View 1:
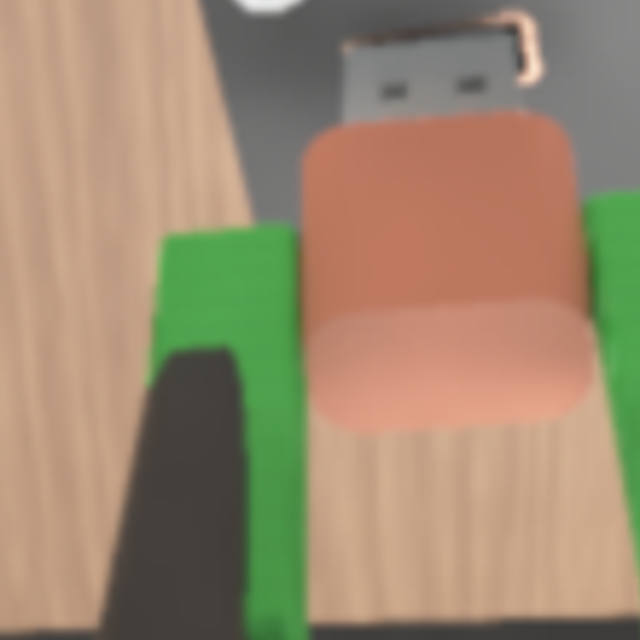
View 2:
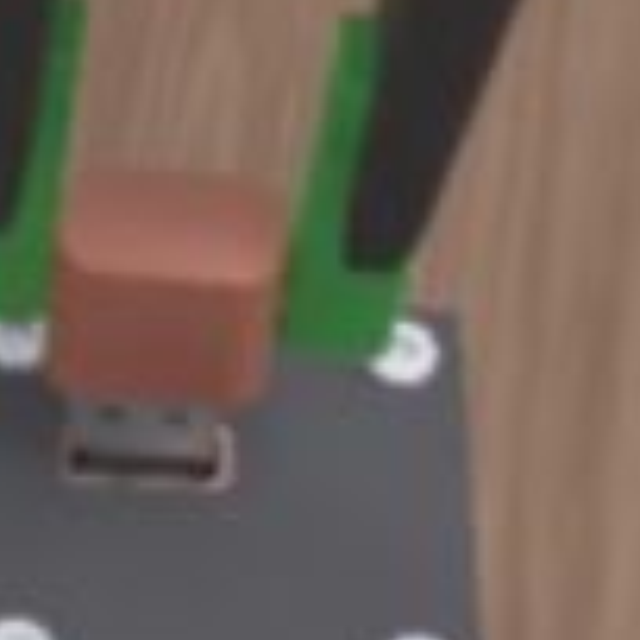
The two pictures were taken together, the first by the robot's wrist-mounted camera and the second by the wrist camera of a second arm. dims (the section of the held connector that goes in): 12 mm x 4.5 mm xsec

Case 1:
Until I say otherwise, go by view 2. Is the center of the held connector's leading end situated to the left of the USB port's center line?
yes
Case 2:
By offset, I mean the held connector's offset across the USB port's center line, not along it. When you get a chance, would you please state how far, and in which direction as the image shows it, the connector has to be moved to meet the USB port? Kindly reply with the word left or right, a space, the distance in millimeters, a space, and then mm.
right 1 mm
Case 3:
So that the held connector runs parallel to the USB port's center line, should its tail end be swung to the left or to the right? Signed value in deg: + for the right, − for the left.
1
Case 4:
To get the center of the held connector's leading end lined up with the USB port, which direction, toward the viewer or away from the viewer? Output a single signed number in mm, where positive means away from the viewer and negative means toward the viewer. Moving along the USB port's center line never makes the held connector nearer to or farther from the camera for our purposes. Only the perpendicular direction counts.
-1
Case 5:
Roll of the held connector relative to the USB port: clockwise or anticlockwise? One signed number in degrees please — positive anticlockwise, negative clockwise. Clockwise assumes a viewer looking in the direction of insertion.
-5
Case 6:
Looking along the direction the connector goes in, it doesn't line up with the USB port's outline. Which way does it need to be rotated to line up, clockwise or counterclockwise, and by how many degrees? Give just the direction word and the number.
counterclockwise 5
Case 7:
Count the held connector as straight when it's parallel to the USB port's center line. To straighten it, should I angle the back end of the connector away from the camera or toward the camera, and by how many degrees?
Away from the camera, 3 degrees
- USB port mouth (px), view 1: (441, 60)
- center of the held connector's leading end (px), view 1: (431, 64)
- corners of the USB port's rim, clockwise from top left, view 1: (350, 45), (522, 18), (531, 75), (362, 101)
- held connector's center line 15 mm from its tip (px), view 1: (440, 203)
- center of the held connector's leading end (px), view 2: (139, 429)
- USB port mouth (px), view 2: (145, 453)
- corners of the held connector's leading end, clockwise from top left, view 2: (68, 399), (215, 413), (211, 460), (63, 446)
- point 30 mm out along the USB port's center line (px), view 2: (189, 232)
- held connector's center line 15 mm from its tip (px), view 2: (155, 330)
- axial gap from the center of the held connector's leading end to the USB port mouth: 2 mm
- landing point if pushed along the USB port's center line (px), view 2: (137, 442)
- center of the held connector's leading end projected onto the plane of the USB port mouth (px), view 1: (430, 50)
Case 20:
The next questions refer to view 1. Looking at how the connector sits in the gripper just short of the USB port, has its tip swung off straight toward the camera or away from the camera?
Its tip has swung 3° toward the camera.
